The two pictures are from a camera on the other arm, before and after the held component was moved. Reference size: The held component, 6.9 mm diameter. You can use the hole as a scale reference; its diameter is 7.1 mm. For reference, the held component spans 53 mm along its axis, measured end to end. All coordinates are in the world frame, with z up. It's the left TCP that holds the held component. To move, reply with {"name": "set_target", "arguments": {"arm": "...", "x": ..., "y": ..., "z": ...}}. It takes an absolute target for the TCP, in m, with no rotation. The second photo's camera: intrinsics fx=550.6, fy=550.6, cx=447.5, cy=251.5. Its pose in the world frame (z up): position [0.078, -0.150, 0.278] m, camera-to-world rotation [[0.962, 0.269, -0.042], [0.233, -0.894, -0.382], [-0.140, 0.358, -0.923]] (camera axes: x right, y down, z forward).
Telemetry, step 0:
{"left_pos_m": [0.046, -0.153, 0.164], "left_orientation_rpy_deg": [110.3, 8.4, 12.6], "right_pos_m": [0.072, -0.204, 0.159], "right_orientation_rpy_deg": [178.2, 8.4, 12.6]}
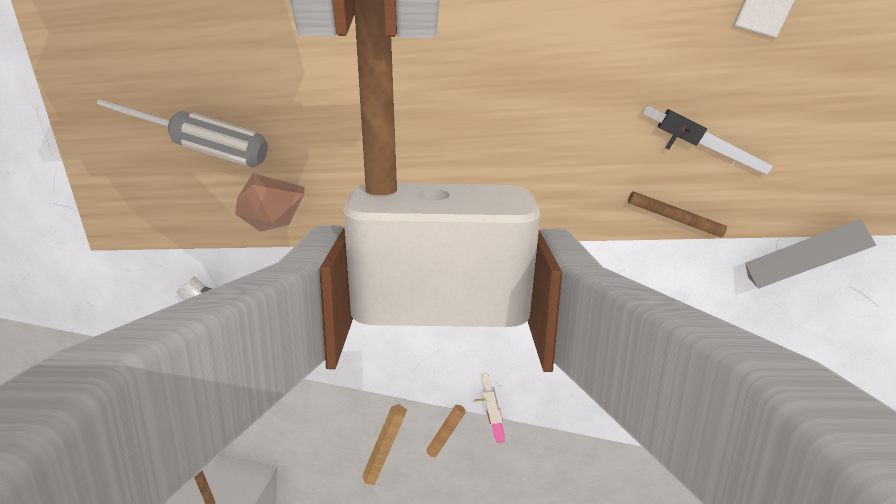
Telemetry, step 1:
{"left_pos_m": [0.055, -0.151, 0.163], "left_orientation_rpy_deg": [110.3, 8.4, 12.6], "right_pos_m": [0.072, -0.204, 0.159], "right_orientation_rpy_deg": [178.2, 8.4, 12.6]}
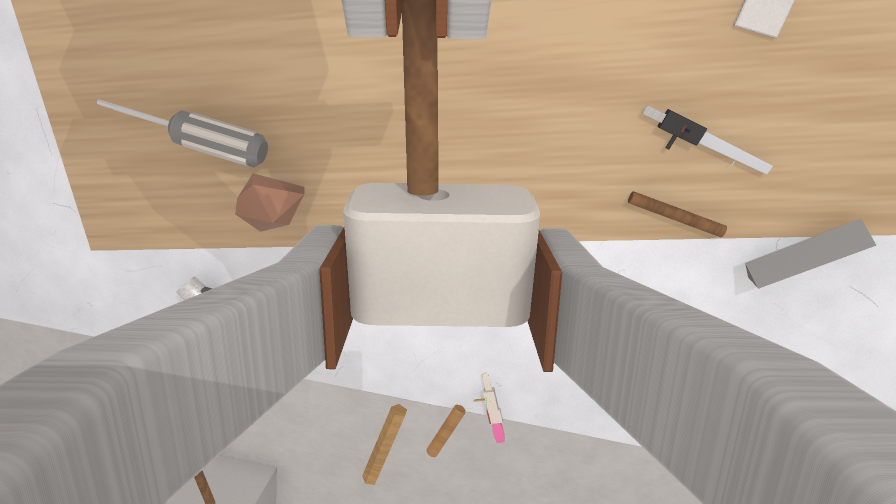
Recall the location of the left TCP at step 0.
[0.046, -0.153, 0.164]

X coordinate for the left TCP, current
0.055 m
